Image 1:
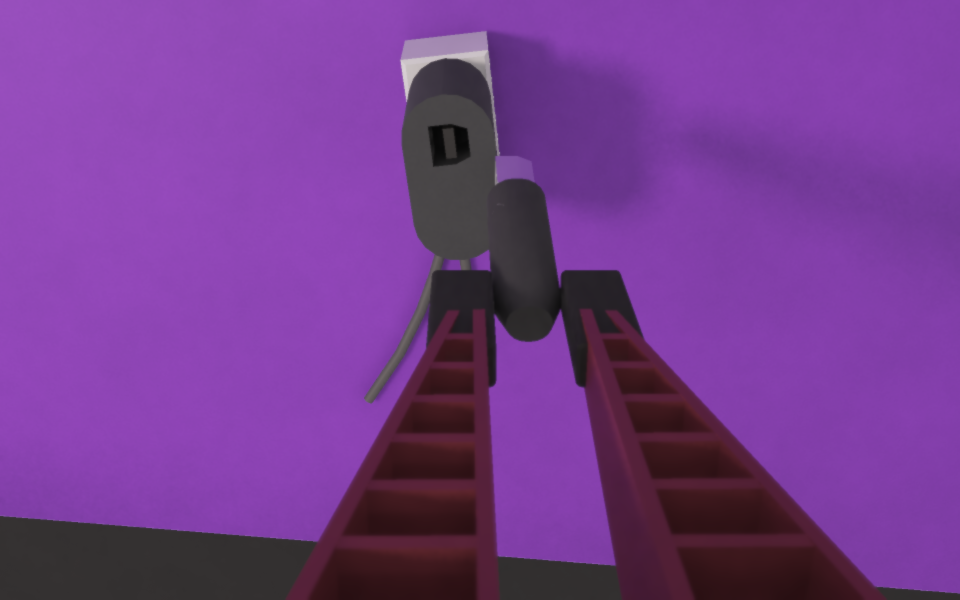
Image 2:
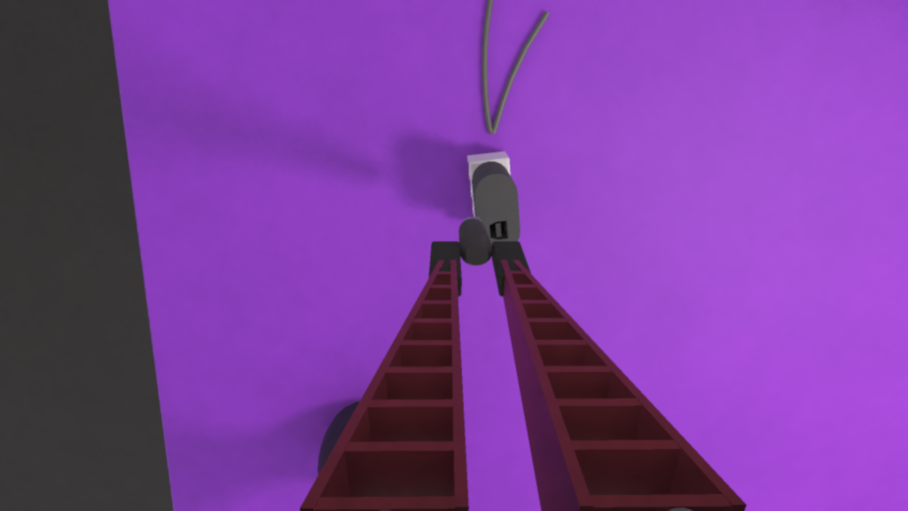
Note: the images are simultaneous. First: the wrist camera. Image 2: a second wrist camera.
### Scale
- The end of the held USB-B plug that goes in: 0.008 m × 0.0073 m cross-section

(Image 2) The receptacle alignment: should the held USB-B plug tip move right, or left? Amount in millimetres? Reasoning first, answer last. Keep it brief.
Tip at (471, 225), receptacle at (498, 230)
Gap along the axis ≈ 5.7 mm
Pushed straight in, it lands at (470, 221)
Its miss has a component of 25.3 px left
Scale that way ≈ 2.21 px/mm
Offset = 25.3 / 2.21 = 11.4 mm
Answer: 11.4 mm right

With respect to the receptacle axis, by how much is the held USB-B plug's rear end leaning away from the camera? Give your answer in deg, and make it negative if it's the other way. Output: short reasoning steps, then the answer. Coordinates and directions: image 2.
If it were straight, the held USB-B plug would be seen about 18° from end-on
It's seen about 11° from end-on
Its rear end leans 18 - 11 = 7° towards the camera, so its tip points away from the camera
Answer: -7

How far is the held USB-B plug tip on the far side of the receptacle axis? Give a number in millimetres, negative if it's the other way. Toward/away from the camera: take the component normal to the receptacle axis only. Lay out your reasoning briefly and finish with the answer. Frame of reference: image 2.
Image 2: tip at (471, 225), receptacle at (498, 230)
Image 1: tip at (512, 173), receptacle at (449, 144)
Let g be the gap along the axis, d the offset away from image 2's camera, and s the offset to the right in image 2
s ≈ -11.5 mm
In image 2 it looks -5.7 mm out along the axis: 0.33 g + 0.94 d + 0.08 s = -5.7
In image 1 it looks 5.2 mm out along the axis: 0.31 g - 0.91 d + 0.27 s = 5.2
Solving: g = 5.8 mm, d = -7.1 mm
Answer: -7.1

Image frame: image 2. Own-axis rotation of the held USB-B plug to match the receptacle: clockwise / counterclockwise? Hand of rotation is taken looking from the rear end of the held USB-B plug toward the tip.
Counterclockwise
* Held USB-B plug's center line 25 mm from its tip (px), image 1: (519, 235)
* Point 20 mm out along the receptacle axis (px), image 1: (448, 178)
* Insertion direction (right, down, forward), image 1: [-0.01, -0.45, 0.89]
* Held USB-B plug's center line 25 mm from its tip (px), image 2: (473, 237)
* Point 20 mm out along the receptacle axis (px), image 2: (503, 245)
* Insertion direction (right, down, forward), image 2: [-0.01, -0.36, 0.93]
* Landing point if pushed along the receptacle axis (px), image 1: (511, 164)
